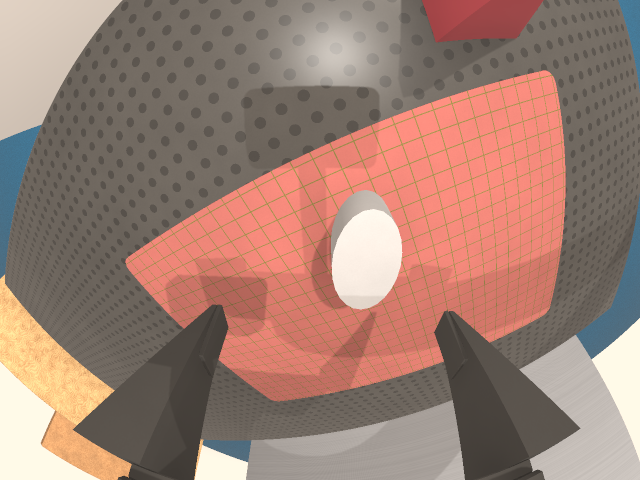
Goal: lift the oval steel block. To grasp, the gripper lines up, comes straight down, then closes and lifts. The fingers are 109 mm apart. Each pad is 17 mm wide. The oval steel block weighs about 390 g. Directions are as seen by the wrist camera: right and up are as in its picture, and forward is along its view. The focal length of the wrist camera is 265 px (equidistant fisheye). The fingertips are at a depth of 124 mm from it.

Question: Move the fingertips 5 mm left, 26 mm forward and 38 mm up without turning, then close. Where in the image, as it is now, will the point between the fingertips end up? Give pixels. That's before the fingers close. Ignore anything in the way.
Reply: [323, 243]

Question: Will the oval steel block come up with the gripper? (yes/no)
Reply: yes

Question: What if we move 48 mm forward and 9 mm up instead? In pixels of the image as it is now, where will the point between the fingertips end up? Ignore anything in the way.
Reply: [331, 287]

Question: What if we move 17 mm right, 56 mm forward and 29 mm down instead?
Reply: [354, 336]

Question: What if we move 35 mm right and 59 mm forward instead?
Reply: [379, 296]

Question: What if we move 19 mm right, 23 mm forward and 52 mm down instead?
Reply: [361, 387]

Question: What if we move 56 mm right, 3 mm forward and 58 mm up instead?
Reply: [442, 204]

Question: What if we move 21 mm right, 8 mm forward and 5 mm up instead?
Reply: [374, 308]
